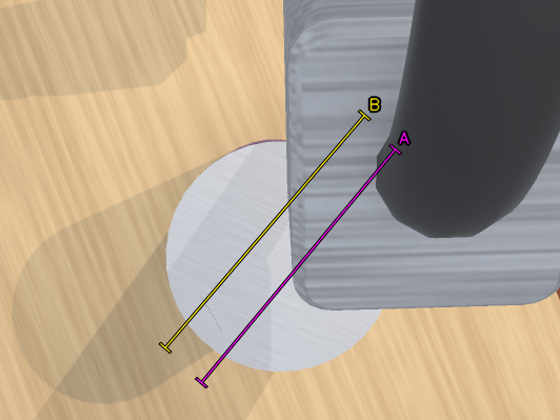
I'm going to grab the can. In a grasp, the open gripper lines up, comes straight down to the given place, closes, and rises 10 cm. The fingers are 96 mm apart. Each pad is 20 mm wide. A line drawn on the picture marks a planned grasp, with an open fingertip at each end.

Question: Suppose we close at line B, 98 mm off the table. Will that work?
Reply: Yes.
